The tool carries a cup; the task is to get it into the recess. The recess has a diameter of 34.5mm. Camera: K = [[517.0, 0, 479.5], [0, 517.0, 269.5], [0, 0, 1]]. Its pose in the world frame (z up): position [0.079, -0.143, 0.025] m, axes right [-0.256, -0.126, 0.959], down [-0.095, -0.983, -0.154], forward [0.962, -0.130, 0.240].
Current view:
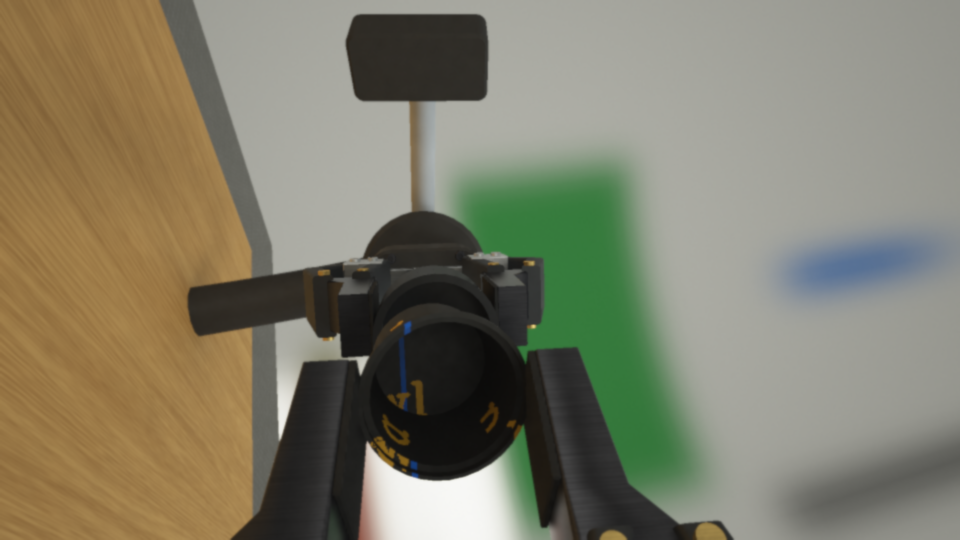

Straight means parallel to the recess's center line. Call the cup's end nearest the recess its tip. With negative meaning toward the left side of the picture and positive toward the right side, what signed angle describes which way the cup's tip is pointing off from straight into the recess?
-5°
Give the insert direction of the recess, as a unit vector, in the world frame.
[0.99, 0.00, 0.13]
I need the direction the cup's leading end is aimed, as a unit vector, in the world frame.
[1.00, 0.01, 0.04]
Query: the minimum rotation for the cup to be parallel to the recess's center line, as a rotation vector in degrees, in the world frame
[0, -5, 0]
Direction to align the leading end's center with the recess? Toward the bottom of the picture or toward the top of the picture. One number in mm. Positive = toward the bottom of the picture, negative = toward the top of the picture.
-0.7
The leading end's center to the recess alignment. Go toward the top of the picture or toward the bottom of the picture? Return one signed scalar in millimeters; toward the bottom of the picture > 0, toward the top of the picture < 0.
-0.7
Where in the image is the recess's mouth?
[437, 336]
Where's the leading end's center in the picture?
[430, 360]
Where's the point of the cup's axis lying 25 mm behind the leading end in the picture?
[444, 392]
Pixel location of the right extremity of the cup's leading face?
[487, 357]
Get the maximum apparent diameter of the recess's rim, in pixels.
112 px
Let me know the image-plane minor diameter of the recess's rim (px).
107 px
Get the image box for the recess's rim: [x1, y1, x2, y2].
[381, 282, 491, 390]
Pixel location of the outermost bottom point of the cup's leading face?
[431, 416]
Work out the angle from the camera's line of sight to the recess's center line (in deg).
14 degrees
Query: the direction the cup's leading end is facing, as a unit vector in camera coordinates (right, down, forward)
[-0.21, -0.11, 0.97]
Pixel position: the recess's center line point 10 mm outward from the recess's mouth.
[439, 345]
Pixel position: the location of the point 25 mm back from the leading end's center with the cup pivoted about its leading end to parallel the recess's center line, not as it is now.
[435, 393]
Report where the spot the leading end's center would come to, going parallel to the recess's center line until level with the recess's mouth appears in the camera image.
[427, 339]
